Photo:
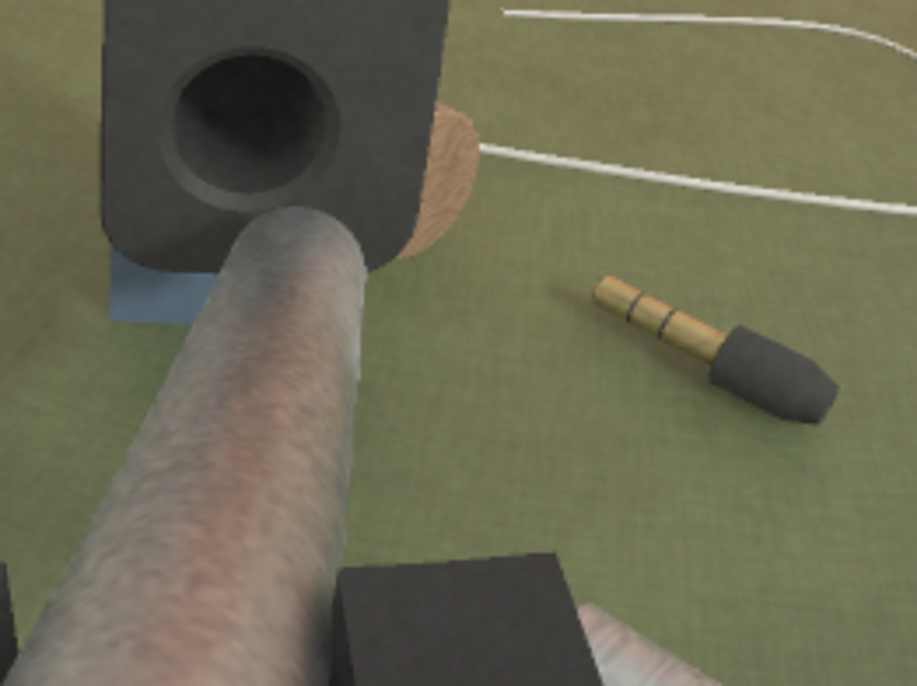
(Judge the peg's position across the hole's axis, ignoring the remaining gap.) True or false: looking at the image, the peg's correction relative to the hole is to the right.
False
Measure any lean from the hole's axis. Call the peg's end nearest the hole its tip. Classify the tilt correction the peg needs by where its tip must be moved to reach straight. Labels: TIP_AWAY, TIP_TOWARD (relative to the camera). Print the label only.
TIP_TOWARD
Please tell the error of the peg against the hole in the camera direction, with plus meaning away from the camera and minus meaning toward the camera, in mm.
+15.6 mm
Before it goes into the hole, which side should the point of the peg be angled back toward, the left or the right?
It should be angled back toward the left.
